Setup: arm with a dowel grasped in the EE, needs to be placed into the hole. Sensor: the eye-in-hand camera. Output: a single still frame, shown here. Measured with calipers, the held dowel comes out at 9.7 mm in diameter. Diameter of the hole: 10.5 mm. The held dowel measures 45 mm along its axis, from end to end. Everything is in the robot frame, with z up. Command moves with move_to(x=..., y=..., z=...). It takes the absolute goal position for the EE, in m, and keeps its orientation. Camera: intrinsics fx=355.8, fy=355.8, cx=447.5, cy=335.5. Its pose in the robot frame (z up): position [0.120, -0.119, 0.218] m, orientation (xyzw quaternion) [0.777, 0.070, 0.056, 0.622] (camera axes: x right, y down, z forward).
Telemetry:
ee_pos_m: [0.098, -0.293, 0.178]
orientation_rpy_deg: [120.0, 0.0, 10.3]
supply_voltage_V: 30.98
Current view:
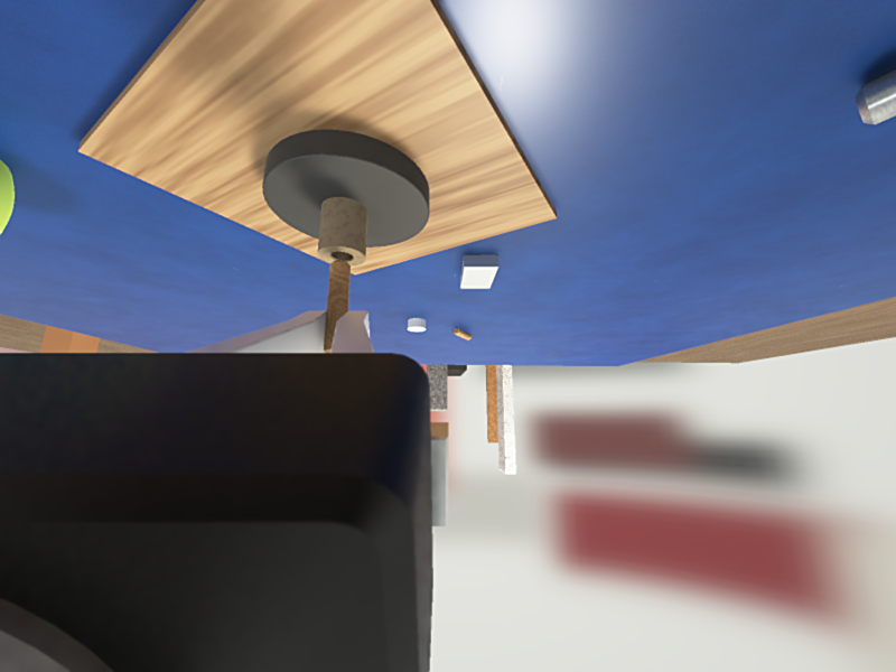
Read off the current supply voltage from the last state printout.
30.98 V
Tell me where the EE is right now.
[0.098, -0.293, 0.178]
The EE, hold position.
move_to(x=0.098, y=-0.293, z=0.178)
